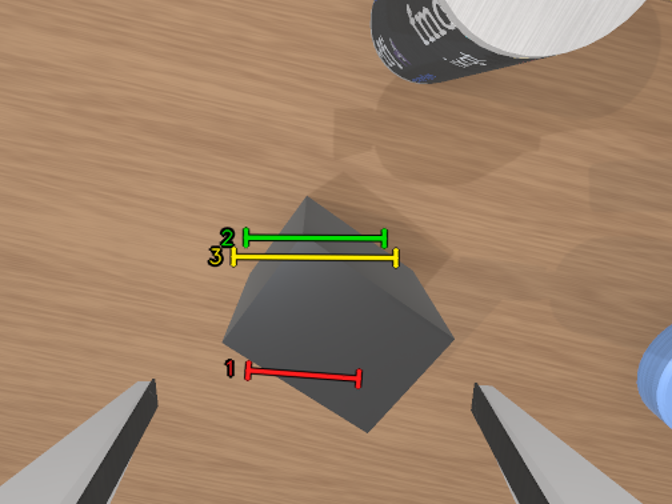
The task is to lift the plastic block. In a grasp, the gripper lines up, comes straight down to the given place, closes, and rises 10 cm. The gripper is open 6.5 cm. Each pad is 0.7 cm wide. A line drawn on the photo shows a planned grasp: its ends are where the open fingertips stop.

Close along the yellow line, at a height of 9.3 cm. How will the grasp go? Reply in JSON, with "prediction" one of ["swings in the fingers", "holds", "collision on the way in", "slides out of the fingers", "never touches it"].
{"prediction": "never touches it"}
